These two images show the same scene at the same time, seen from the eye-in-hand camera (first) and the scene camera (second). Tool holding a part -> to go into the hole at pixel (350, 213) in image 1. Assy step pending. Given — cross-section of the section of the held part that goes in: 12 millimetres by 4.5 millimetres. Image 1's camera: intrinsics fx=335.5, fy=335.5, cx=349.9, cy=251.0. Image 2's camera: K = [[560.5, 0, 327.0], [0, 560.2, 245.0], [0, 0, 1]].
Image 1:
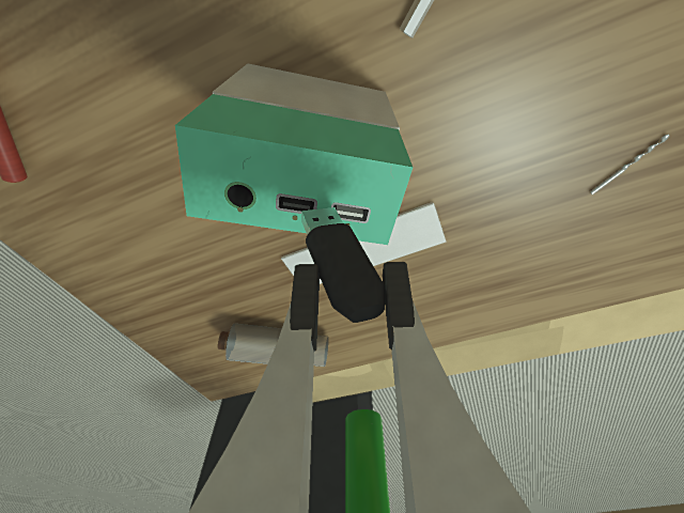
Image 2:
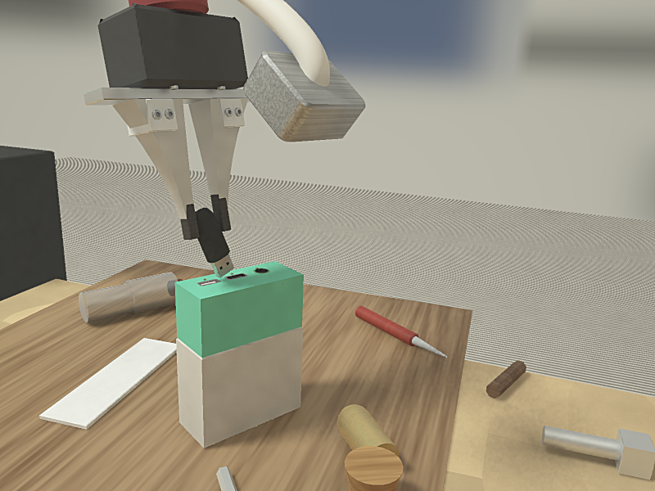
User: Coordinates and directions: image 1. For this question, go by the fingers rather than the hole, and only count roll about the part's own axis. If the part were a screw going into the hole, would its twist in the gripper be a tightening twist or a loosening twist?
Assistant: It would be a tightening twist of 9 degrees.

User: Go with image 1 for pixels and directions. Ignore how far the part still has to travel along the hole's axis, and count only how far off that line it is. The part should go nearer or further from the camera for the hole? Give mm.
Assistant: Further, 2 mm.

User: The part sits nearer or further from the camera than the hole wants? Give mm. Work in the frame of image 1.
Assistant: Nearer, 2 mm.

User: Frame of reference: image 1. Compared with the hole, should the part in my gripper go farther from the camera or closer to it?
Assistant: It should go farther from the camera.

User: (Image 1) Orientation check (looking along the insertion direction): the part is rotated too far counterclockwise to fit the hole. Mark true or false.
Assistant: True

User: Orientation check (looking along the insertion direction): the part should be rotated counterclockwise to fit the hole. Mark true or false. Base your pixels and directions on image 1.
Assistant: False

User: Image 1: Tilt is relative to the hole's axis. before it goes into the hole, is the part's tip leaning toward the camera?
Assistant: yes

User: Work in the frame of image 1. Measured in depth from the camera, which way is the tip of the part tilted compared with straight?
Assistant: Toward the camera

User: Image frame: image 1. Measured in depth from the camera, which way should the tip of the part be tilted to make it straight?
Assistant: Away from the camera

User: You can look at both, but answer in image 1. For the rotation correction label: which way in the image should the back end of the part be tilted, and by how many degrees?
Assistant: Left, 20°

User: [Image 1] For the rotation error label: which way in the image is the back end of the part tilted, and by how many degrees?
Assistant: Right, 20°

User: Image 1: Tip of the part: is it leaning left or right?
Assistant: Left.

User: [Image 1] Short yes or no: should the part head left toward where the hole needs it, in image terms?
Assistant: No
